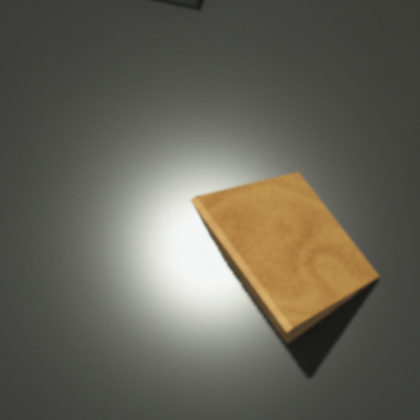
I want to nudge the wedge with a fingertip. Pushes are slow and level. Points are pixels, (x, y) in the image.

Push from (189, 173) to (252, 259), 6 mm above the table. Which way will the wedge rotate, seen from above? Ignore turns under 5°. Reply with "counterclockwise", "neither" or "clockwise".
counterclockwise
